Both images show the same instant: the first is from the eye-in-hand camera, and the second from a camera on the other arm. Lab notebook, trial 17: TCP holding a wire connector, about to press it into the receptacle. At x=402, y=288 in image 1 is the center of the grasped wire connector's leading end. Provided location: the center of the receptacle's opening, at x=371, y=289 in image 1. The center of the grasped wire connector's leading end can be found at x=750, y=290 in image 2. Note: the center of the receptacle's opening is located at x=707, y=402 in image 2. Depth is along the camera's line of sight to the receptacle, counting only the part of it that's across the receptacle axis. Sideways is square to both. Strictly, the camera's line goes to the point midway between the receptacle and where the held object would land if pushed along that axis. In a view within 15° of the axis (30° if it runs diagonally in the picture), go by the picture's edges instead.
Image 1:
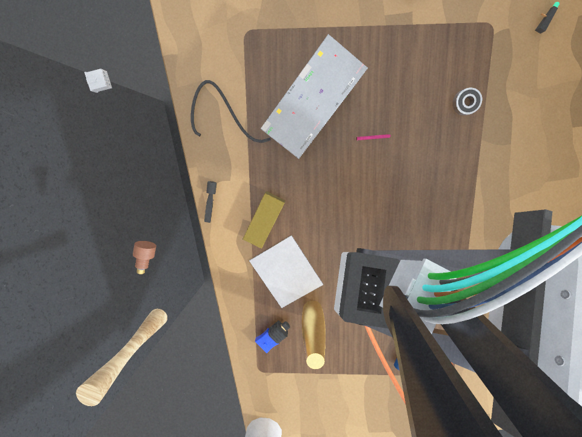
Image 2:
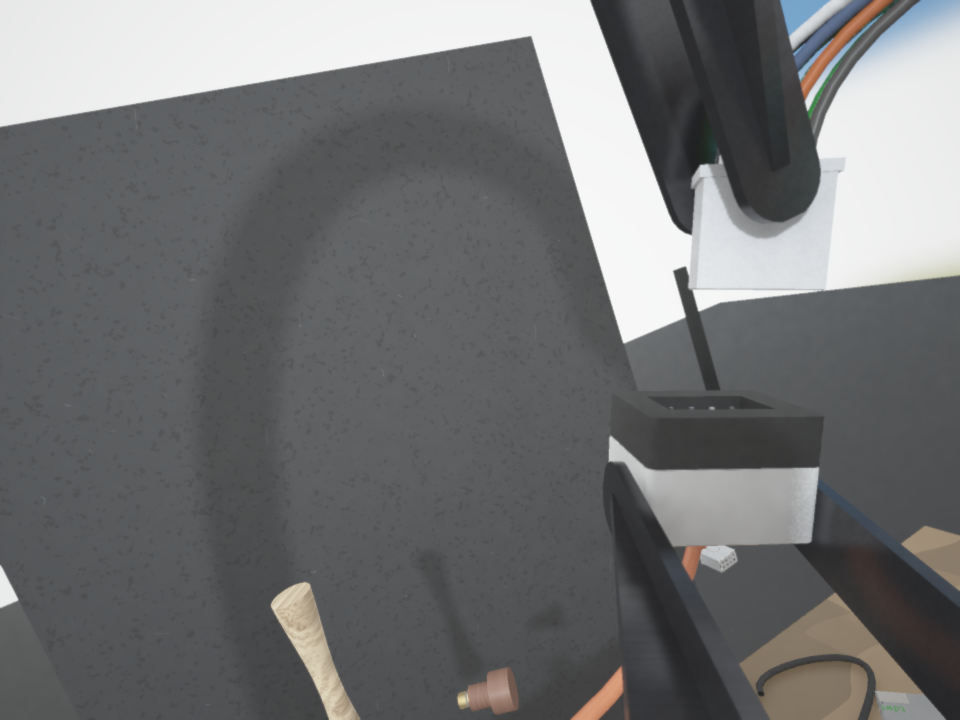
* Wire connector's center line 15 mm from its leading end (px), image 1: x=419, y=294
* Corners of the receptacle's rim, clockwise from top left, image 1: x=362, y=266, x=386, y=269, x=381, y=314, x=356, y=310
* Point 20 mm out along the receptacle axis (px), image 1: x=386, y=296
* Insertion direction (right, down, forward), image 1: [-0.03, 0.11, 0.99]
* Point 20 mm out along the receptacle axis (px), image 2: x=714, y=300
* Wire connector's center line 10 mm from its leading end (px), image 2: x=755, y=233
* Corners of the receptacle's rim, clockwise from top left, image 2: x=646, y=396, x=740, y=395, x=775, y=408, x=669, y=409
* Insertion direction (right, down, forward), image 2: [0.00, 0.99, 0.14]
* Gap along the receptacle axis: 22.0 mm
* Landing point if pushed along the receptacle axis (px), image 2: x=741, y=408
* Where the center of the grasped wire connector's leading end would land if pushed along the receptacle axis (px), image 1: x=383, y=283
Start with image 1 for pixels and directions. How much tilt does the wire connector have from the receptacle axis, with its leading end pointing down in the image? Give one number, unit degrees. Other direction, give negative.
0.2
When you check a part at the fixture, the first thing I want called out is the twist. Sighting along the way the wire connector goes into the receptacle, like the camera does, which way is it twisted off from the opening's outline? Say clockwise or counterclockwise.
clockwise
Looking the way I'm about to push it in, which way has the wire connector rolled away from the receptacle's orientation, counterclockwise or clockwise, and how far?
Clockwise, 18.7°.
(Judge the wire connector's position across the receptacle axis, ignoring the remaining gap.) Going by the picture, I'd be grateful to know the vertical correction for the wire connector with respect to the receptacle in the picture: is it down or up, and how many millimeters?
Down, 4.8 mm
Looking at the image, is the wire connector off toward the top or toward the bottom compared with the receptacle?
It's off toward the top of the image.
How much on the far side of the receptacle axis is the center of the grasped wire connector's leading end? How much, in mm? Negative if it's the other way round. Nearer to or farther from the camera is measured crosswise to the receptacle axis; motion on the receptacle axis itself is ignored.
4.3
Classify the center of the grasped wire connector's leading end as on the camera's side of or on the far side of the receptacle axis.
Far side
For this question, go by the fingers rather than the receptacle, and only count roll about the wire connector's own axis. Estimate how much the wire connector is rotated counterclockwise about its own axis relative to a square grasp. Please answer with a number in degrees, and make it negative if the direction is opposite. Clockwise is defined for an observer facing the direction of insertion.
-26.1
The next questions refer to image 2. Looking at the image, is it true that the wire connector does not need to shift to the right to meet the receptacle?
Yes
